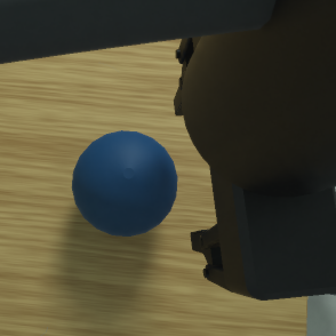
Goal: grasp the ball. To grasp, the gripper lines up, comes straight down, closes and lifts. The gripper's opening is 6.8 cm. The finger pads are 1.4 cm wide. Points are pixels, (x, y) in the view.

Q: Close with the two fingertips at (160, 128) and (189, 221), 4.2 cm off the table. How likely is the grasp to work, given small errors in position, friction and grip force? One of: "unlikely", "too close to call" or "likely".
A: unlikely
